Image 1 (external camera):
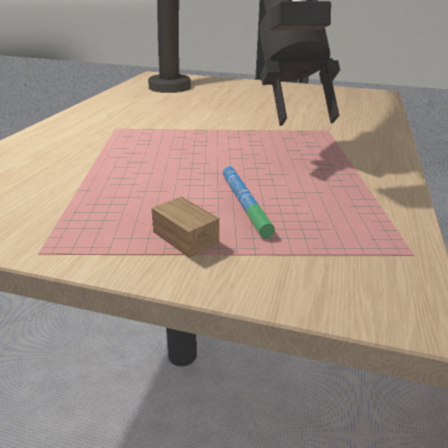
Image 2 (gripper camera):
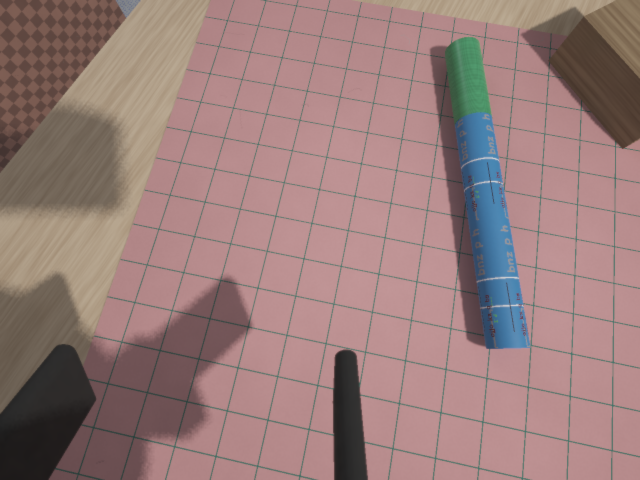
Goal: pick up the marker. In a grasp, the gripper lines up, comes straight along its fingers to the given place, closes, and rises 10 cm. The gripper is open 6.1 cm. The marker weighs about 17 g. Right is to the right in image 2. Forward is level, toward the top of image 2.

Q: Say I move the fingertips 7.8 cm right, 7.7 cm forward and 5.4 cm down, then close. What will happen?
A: It's held firmly, and lifts cleanly.

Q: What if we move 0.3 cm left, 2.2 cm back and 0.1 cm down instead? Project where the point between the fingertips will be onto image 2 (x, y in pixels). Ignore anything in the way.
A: [192, 471]

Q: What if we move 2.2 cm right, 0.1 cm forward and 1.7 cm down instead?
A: [304, 367]

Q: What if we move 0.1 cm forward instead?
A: [211, 371]
